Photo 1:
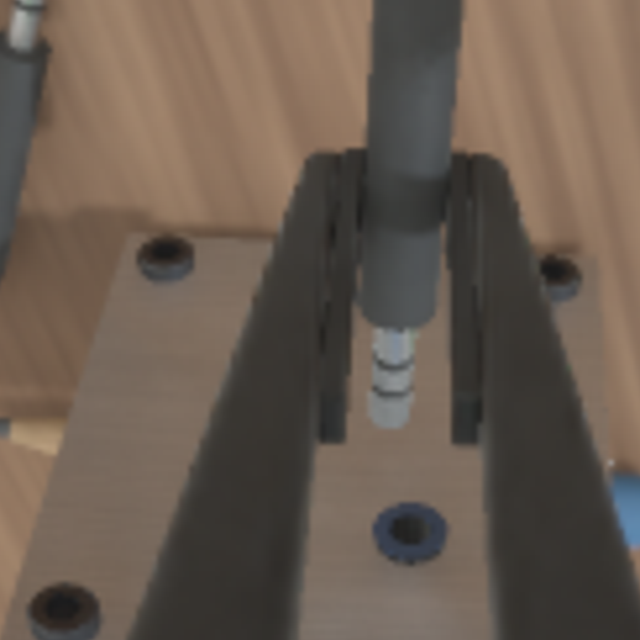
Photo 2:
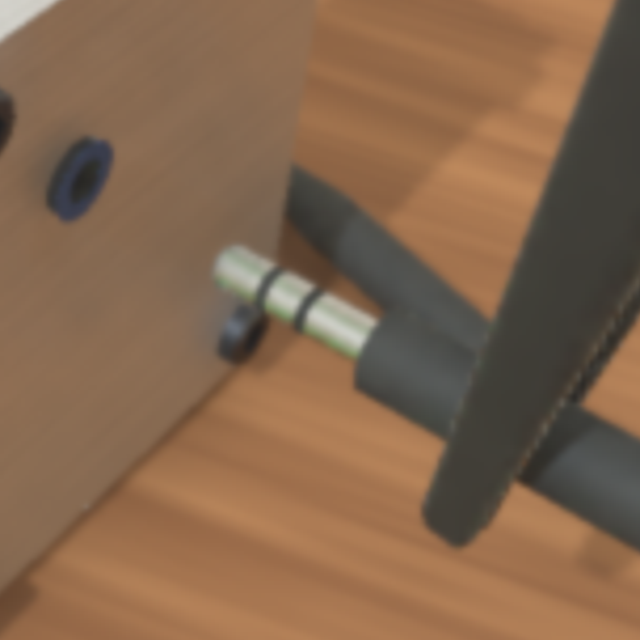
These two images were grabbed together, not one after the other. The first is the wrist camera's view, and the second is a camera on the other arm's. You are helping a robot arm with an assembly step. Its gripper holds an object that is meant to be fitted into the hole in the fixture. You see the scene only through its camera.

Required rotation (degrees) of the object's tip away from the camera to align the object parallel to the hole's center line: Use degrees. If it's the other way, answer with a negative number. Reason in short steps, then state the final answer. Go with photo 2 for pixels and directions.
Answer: If it were straight, the object would be seen about 69° from end-on
It's seen about 64° from end-on
Its tail end leans 69 - 64 = 5° nearer to the camera, so its tip points further from the camera
So: -5
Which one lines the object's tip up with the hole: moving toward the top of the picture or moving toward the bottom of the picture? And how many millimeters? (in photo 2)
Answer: up, 0.1 mm
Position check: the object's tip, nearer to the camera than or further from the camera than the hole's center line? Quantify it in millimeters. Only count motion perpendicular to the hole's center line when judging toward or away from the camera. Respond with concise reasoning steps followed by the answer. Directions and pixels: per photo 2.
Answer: Photo 2: tip at x=222, y=263, hole at x=84, y=181
Photo 1: tip at x=389, y=418, hole at x=410, y=529
Let g be the gap along the axis, d the offset away from photo 2's camera, and s the offset downward in photo 2
s ≈ 0.1 mm
In photo 2 it looks 12.0 mm out along the axis: 0.91 g + 0.43 d = 12.0
In photo 1 it looks -2.0 mm across the axis (right is positive): -0.65 d + 0.76 s = -2.0
Solving: g = 11.7 mm, d = 3.2 mm
So: further, 3.2 mm
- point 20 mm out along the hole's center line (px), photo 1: x=413, y=367
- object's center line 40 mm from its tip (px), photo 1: x=415, y=42
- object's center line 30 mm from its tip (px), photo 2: x=580, y=462
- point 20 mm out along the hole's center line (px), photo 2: x=304, y=308
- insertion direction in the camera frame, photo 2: [-0.77, -0.40, 0.50]
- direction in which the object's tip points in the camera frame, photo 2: [-0.74, -0.36, 0.57]
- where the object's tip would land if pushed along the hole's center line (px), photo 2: x=99, y=191
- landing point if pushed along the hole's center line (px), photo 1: x=389, y=509
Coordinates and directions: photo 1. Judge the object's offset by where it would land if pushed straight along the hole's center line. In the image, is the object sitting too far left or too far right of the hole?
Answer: Left
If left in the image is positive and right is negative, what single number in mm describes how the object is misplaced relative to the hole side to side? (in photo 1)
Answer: +2.0 mm
